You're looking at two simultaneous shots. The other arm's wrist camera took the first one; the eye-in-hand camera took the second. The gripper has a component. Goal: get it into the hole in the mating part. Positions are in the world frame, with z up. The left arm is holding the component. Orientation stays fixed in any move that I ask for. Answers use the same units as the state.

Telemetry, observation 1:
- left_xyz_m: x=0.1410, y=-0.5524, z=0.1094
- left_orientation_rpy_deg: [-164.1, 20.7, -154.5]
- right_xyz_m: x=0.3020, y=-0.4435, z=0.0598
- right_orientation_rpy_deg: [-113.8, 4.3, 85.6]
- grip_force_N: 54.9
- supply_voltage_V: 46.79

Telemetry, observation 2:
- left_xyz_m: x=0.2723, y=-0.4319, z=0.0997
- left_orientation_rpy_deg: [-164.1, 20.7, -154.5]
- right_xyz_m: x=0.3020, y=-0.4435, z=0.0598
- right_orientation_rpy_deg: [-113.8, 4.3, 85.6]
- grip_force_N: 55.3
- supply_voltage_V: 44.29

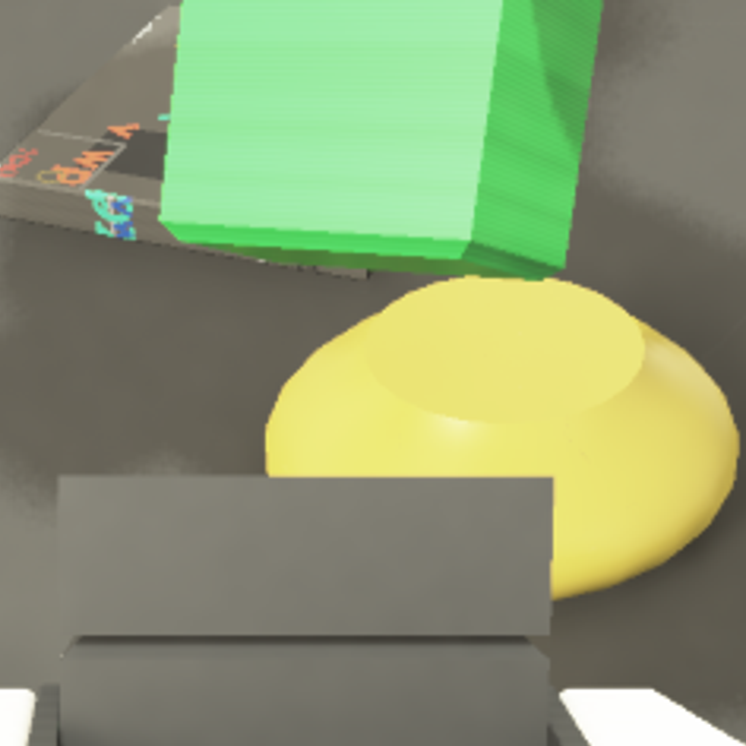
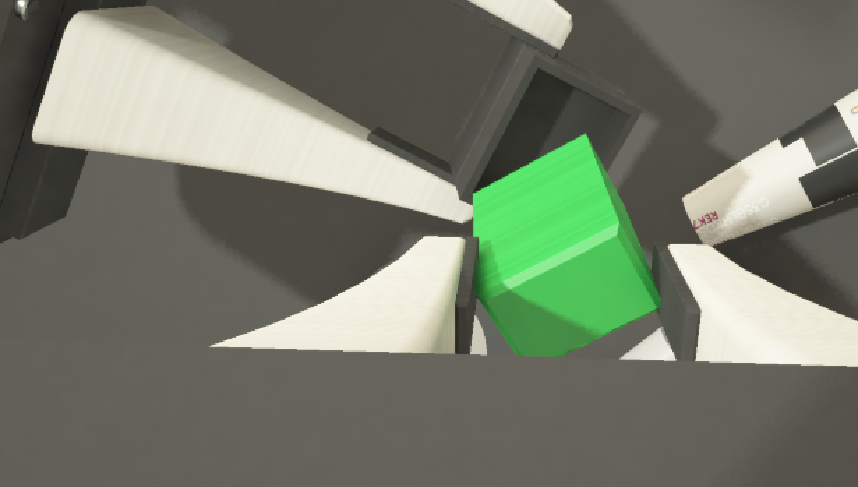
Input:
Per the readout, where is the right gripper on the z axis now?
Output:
0.0598 m
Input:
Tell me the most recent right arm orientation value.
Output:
[-113.8, 4.3, 85.6]
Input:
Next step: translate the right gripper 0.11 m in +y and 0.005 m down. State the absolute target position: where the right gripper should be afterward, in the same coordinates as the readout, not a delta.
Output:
x=0.3020, y=-0.3335, z=0.0548
